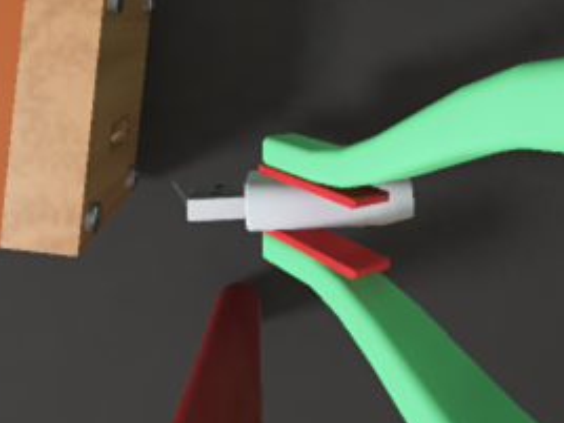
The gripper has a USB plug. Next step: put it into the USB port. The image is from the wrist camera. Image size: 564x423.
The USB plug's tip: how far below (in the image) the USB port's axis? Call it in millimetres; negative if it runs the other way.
12.7
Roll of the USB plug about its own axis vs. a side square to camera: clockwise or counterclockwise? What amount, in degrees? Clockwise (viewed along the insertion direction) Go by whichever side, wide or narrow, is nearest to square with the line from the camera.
Counterclockwise, 16.0°
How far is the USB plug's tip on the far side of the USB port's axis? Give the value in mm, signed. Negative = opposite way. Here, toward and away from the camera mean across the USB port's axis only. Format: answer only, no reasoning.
-0.6
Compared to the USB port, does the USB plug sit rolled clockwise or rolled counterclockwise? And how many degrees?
0.0°
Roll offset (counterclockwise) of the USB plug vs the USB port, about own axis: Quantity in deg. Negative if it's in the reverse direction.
0.0
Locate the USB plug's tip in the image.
(191, 202)
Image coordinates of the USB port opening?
(119, 132)
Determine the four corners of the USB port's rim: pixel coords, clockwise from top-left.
(112, 126), (127, 116), (125, 138), (110, 149)
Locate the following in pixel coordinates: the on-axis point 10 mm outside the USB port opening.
(164, 137)
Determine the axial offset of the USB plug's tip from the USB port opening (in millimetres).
17.7 mm
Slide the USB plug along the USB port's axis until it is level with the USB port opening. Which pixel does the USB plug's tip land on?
(108, 192)
